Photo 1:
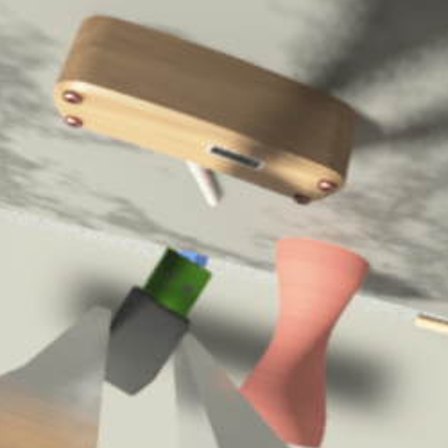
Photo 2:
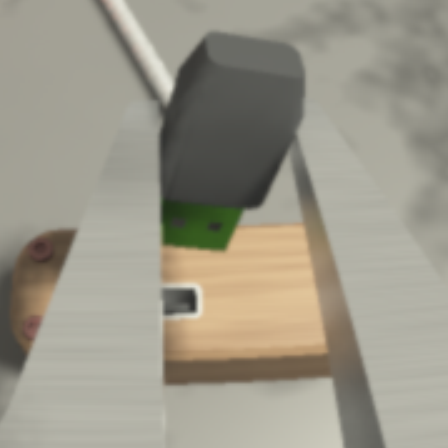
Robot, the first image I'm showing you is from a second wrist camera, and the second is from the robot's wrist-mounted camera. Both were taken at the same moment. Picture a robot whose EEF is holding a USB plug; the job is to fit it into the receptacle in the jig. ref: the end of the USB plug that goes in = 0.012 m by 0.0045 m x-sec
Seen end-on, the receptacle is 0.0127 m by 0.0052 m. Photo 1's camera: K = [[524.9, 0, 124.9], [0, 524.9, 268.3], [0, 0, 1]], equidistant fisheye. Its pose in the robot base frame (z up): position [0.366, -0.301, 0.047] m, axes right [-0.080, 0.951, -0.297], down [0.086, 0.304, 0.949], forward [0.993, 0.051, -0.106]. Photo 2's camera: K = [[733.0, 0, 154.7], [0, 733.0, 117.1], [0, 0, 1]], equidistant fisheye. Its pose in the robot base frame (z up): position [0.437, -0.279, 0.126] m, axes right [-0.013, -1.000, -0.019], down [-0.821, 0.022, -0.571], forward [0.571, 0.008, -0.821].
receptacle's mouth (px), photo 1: (235, 157)
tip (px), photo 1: (190, 259)
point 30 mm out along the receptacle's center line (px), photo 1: (202, 275)
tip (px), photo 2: (185, 237)
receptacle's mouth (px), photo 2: (162, 301)
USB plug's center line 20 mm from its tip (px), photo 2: (222, 141)
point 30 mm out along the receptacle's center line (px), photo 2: (160, 229)
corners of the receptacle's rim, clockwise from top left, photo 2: (127, 288), (196, 287), (197, 314), (127, 315)
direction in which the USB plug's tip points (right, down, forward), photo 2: [-0.21, 0.74, 0.64]
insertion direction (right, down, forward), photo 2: [0.02, 0.57, 0.82]
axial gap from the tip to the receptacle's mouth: 27.4 mm
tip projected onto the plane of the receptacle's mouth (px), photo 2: (183, 301)
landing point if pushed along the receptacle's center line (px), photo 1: (221, 151)

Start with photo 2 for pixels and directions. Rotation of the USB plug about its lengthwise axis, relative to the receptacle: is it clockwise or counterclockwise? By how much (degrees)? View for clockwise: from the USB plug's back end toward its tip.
0°

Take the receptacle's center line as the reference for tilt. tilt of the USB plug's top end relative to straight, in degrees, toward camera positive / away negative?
-15°

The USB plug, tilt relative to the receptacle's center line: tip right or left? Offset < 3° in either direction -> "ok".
left

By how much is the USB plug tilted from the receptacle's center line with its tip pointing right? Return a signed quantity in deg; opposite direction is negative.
-13

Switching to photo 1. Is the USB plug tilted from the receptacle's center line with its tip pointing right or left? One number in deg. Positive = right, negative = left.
16

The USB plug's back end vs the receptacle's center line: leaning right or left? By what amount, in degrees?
16° left
